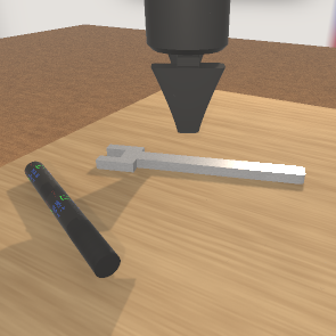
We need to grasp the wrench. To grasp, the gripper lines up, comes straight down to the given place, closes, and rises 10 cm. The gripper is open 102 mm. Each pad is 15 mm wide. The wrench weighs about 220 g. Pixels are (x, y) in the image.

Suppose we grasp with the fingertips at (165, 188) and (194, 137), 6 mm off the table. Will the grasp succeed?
Yes.
